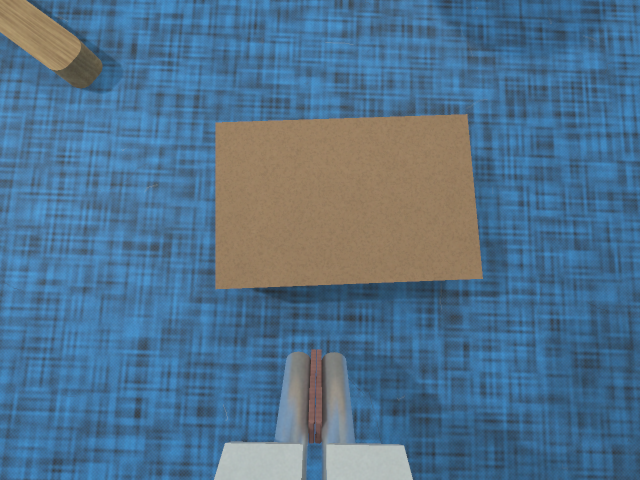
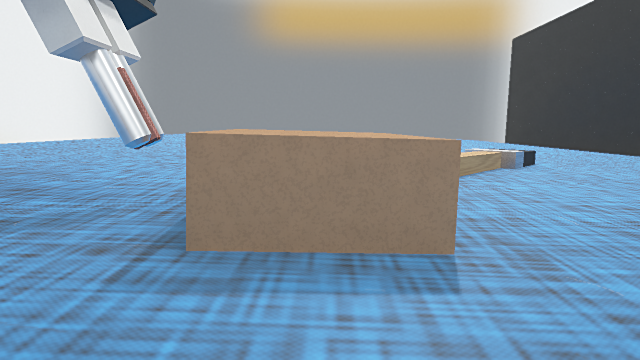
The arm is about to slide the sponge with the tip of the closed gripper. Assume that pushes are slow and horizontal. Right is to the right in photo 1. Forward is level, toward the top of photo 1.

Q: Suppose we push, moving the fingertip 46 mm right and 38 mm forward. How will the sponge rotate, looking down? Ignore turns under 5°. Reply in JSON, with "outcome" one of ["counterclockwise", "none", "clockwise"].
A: {"outcome": "counterclockwise"}
